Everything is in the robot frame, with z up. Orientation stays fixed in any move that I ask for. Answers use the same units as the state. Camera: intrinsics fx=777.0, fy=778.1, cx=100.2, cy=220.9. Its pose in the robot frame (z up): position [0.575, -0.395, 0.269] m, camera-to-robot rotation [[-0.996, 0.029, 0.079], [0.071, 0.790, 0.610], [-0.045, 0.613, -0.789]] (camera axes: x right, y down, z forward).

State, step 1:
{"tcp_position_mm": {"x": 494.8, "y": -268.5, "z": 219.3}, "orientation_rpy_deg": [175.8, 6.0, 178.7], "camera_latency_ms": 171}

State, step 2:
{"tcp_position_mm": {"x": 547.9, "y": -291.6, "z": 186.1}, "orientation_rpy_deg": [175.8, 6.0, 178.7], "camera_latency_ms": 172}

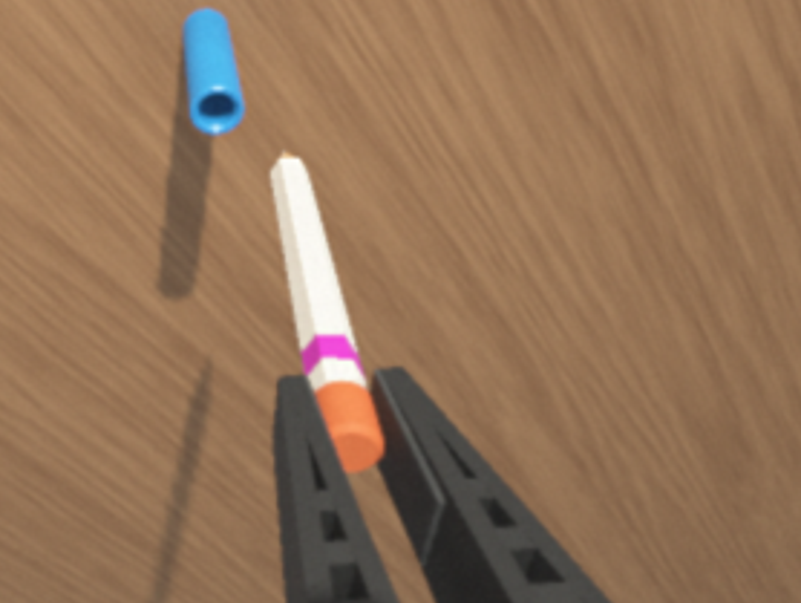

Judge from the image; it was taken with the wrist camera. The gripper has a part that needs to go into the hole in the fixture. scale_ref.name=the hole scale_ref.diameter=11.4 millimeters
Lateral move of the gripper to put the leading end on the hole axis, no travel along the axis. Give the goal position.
{"x": 565.9, "y": -295.4, "z": 186.1}
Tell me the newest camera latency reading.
172 ms
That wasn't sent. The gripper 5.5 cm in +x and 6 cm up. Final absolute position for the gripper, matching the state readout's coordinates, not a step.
{"x": 602.9, "y": -291.6, "z": 246.1}
